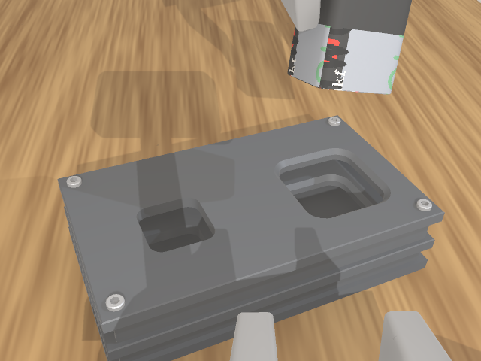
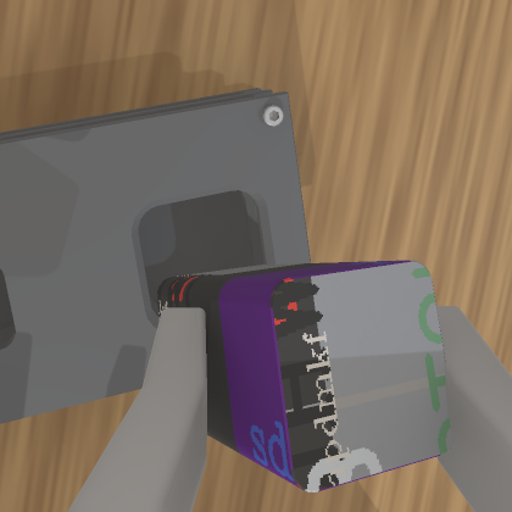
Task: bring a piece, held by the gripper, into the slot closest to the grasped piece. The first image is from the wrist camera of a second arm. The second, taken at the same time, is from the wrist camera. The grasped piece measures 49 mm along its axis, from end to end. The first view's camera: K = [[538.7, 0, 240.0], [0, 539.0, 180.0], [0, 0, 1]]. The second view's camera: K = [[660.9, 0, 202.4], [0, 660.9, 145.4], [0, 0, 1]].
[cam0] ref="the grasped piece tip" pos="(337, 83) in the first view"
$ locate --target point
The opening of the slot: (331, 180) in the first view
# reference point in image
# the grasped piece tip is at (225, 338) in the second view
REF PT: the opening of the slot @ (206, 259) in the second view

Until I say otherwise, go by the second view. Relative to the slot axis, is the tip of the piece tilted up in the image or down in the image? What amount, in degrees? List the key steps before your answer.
Tip at (225, 338)
30 mm back along its center line: (298, 353)
If it were straight, that would be at (268, 412)
The difference has a component of 50.3 px up in the image
At about 5.78 px/mm, that's 50.3 / 5.78 = 8.7 mm
Its back end leans asin(8.7 / 30) = 17° that way, so its tip points down in the image
=> 17° down
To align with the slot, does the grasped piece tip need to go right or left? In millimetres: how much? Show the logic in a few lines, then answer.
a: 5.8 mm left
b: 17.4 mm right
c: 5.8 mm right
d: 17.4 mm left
Tip at (225, 338), slot at (206, 259)
Gap along the axis ≈ 45.0 mm
Pushed straight in, it lands at (186, 271)
Its miss has a component of 20.9 px left
Scale that way ≈ 3.6 px/mm
Offset = 20.9 / 3.6 = 5.8 mm
=> c
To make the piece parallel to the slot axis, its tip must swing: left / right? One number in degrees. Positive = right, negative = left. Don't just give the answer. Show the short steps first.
Tip at (225, 338)
30 mm back along its center line: (298, 353)
If it were straight, that would be at (268, 412)
The difference has a component of 33.0 px right
At about 5.85 px/mm, that's 33.0 / 5.85 = 5.6 mm
Its back end leans asin(5.6 / 30) = 11° that way, so its tip points left
=> 11
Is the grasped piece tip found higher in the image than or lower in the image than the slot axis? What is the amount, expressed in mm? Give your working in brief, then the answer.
Tip at (225, 338), slot at (206, 259)
Gap along the axis ≈ 45.0 mm
Pushed straight in, it lands at (186, 271)
Its miss has a component of 10.7 px down in the image
Scale that way ≈ 3.55 px/mm
Offset = 10.7 / 3.55 = 3.0 mm
=> 3.0 mm lower
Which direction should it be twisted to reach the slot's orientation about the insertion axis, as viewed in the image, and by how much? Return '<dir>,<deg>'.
counterclockwise,7
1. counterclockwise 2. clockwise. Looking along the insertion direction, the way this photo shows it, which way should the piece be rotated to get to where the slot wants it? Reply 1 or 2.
1
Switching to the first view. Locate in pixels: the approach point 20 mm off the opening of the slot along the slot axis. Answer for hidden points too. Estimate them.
(338, 138)
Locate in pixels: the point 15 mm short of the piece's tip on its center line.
(345, 38)
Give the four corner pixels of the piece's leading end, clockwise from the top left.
(283, 73), (352, 79), (394, 95), (319, 89)
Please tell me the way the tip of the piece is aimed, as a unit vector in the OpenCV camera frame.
[-0.13, 0.94, 0.32]
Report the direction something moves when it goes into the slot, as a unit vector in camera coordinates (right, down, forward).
[-0.03, 0.78, 0.62]
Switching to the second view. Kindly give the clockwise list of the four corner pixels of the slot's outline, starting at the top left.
(135, 212), (257, 187), (274, 304), (156, 331)
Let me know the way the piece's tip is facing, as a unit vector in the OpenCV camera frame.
[-0.38, 0.18, 0.91]
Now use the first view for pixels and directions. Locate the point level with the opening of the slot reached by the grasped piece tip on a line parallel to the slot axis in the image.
(320, 187)
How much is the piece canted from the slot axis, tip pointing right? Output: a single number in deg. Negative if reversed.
-2
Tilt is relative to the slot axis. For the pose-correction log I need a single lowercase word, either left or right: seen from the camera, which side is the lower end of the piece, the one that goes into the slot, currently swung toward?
left
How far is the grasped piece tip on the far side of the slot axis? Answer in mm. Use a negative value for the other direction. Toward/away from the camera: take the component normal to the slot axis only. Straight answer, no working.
-5.4
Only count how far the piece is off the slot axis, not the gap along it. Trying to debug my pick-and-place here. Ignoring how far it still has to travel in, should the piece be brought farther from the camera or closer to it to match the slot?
Farther
